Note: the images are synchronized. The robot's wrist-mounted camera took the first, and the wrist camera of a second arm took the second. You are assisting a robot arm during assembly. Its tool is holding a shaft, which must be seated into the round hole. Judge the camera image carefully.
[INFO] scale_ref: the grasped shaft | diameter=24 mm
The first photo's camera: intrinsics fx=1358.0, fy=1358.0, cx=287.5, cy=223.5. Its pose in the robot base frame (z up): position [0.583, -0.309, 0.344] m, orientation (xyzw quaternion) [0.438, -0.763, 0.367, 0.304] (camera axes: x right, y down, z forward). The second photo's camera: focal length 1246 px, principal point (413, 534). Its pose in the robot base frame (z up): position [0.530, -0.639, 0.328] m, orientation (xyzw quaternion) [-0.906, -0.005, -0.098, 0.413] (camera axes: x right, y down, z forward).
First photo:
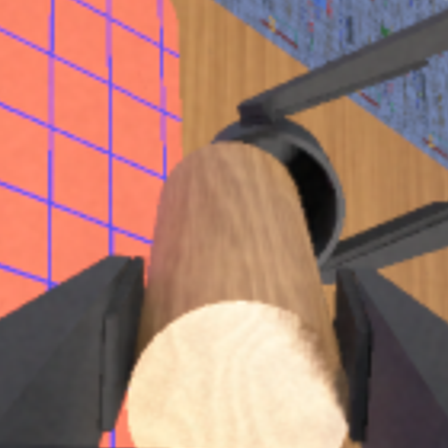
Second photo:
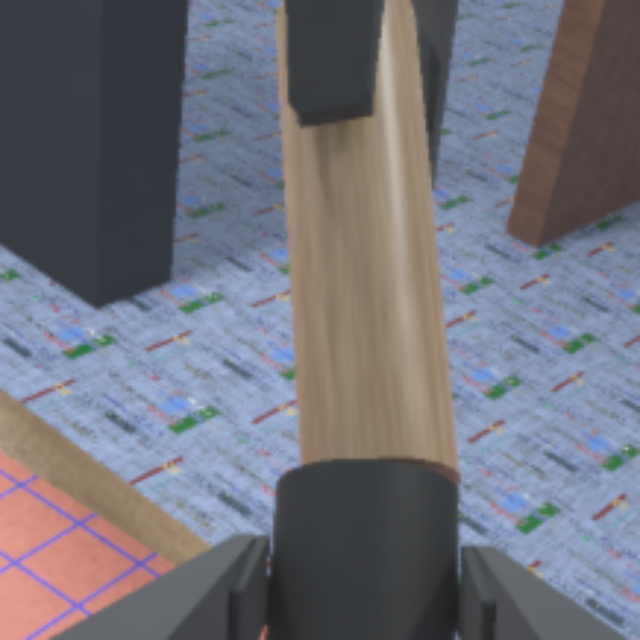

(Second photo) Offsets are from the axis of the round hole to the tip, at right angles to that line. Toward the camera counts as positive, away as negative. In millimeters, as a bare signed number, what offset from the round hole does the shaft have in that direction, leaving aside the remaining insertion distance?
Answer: -6.1

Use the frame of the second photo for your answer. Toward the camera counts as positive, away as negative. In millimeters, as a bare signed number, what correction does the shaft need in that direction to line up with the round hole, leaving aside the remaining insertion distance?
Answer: 6.1

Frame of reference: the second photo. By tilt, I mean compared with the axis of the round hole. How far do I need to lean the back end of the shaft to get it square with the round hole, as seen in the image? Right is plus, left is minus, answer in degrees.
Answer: 7°
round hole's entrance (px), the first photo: (266, 209)
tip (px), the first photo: (229, 211)
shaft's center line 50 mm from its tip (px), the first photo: (233, 304)
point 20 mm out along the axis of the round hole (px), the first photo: (268, 227)
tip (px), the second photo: (381, 487)
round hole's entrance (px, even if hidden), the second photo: (368, 492)
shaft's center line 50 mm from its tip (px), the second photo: (359, 201)
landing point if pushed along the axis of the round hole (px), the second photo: (380, 506)
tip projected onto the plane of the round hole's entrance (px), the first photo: (229, 209)
